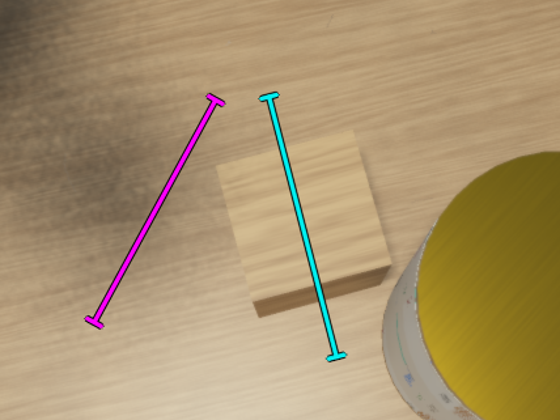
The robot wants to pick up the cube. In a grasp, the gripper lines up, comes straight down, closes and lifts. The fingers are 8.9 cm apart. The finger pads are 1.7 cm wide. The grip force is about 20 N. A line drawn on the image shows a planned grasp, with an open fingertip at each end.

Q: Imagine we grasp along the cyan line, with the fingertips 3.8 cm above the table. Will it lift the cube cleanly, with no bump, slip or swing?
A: Yes
